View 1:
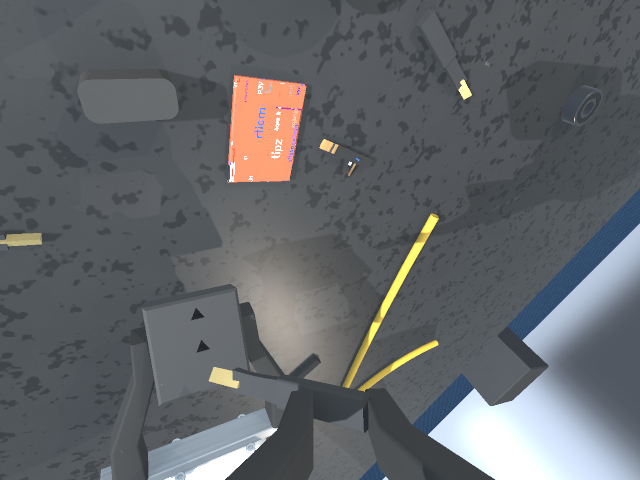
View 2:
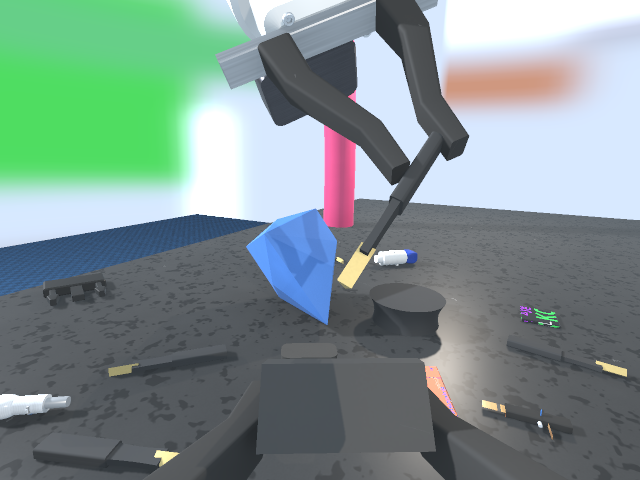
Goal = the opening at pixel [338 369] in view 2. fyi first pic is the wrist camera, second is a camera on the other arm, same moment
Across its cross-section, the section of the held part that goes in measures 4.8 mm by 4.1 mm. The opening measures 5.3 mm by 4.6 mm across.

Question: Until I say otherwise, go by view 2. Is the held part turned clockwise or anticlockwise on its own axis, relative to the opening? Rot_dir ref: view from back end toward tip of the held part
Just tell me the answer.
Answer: Clockwise
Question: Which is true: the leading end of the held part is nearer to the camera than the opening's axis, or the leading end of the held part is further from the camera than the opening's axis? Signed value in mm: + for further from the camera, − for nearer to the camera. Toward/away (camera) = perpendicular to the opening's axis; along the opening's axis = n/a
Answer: -17.6
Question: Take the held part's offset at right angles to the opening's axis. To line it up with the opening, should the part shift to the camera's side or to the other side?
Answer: the other side
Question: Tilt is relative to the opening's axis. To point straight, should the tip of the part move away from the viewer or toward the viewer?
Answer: toward
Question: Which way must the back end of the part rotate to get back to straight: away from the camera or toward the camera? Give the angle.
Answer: Away from the camera, 2°
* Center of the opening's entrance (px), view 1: (197, 315)
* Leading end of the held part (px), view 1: (213, 374)
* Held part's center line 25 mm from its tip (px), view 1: (268, 388)
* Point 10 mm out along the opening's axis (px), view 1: (199, 319)
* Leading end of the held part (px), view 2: (344, 285)
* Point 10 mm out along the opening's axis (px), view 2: (337, 335)
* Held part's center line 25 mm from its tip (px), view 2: (387, 218)
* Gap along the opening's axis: 20.6 mm
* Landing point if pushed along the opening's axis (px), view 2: (347, 363)
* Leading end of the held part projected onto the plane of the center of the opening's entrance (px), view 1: (207, 357)
